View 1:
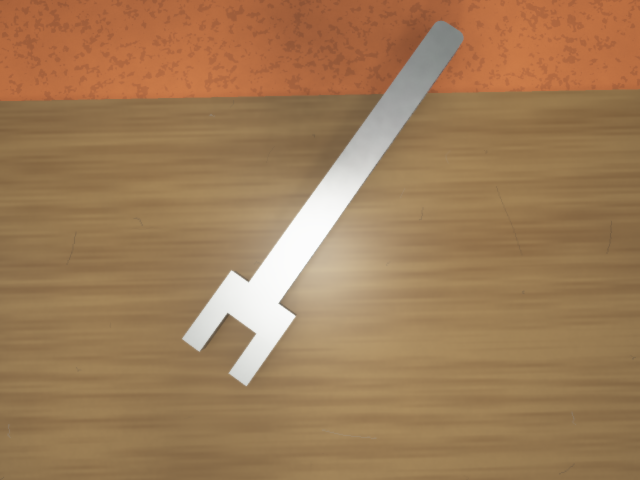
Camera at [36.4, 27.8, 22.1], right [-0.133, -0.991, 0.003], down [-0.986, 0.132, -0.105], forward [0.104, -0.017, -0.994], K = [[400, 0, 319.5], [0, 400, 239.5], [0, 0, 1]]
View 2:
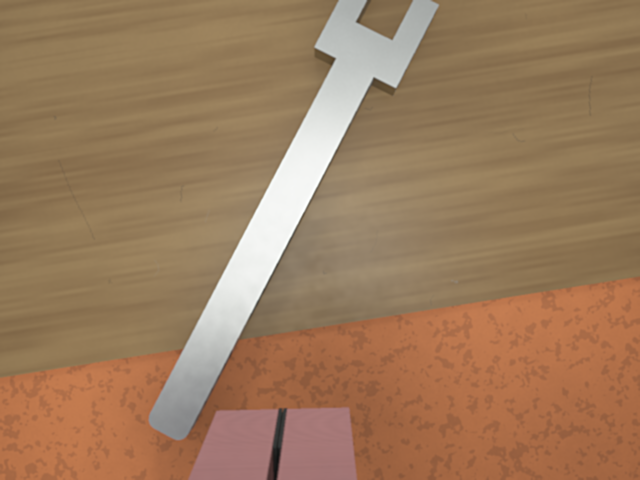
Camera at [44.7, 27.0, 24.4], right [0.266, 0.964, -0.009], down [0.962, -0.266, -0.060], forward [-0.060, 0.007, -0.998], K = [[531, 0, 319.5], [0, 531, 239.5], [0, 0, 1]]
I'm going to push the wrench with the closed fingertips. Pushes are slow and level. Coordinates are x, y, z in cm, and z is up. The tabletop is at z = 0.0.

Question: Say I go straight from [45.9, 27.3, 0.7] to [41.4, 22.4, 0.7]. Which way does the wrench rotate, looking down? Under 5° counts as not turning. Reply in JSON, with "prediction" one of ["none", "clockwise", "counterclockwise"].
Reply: {"prediction": "clockwise"}
